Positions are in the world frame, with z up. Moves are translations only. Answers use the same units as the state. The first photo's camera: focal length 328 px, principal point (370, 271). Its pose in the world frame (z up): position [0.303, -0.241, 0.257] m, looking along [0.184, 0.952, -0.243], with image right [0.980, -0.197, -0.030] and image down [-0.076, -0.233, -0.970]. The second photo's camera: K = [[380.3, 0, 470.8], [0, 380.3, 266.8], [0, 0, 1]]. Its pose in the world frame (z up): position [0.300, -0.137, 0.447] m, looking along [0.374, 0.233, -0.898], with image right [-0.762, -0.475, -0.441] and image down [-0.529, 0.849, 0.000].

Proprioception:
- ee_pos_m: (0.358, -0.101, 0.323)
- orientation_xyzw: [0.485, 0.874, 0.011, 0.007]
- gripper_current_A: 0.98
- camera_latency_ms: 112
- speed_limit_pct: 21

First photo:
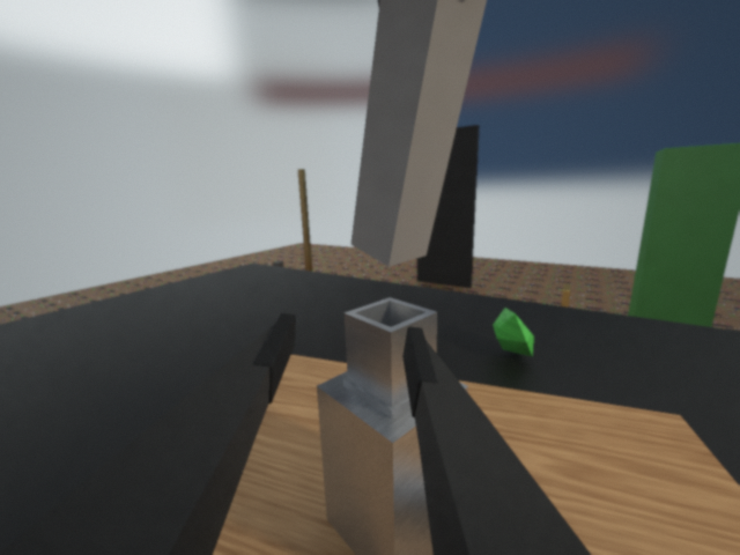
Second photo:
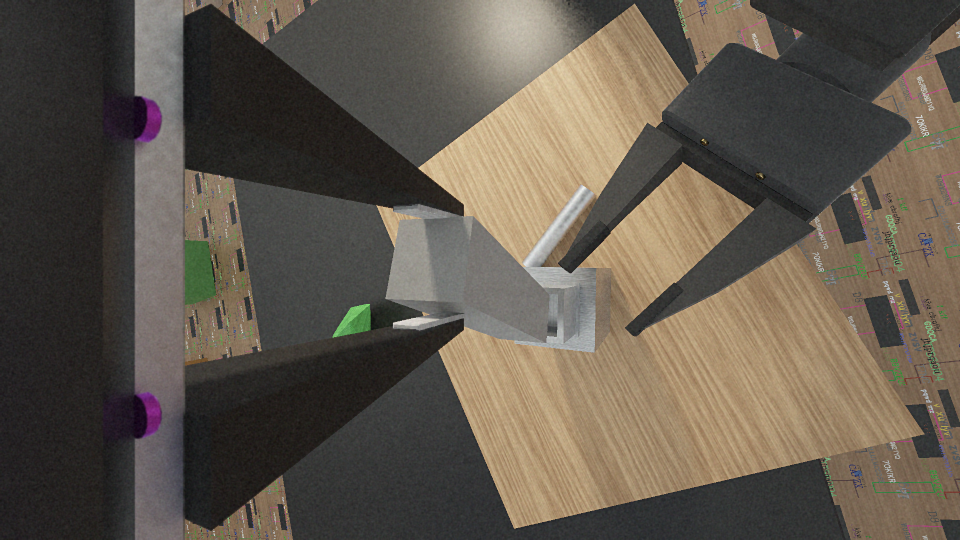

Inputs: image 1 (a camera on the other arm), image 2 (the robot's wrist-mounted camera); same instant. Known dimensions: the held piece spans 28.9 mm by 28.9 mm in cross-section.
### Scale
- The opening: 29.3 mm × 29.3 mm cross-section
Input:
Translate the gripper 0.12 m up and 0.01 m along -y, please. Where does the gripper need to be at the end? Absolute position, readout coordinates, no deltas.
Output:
(0.358, -0.111, 0.443)

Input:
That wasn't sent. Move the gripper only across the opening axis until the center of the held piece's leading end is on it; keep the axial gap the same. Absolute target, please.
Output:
(0.360, -0.097, 0.323)
